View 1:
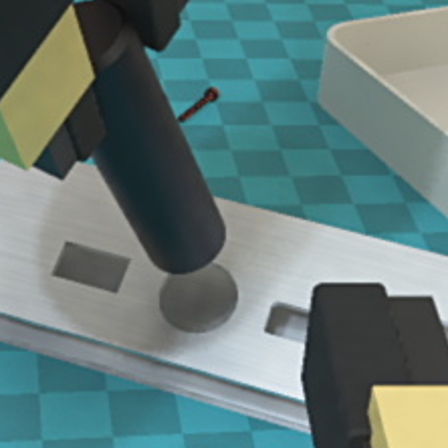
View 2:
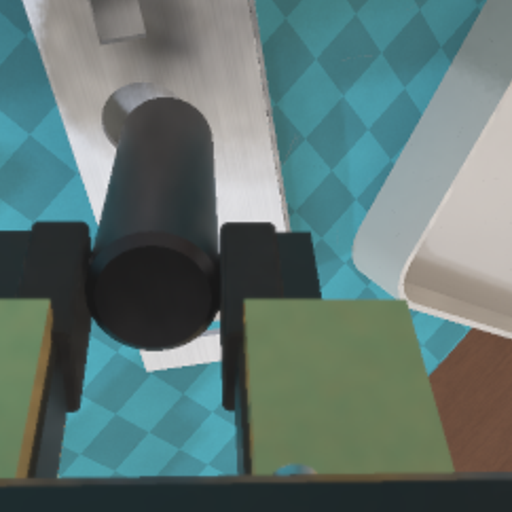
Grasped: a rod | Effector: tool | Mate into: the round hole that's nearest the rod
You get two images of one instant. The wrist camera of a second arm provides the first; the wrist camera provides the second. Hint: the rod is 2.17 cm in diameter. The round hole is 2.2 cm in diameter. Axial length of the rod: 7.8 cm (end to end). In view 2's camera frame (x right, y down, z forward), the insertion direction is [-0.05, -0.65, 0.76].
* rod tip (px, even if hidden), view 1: (187, 242)
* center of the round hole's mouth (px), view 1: (198, 296)
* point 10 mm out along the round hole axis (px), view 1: (194, 280)
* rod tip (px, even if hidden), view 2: (167, 140)
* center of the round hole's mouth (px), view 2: (145, 121)
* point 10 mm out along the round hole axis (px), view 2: (143, 142)
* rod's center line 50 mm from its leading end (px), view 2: (159, 226)
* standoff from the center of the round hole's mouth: 17.0 mm
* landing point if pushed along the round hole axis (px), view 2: (168, 105)
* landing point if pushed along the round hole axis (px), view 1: (195, 272)

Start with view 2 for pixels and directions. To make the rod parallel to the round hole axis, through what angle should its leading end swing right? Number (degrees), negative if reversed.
-1

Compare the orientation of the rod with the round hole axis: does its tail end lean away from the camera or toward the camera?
toward

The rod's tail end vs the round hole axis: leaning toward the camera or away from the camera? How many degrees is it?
toward, 12°

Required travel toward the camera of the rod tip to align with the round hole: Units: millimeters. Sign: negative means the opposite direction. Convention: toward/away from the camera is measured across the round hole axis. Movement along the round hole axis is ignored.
-5.1

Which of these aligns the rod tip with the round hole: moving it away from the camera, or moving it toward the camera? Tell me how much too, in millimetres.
away, 5.1 mm

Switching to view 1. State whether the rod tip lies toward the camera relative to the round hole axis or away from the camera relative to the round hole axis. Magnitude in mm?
away, 7.5 mm

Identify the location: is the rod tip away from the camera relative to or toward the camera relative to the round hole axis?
away
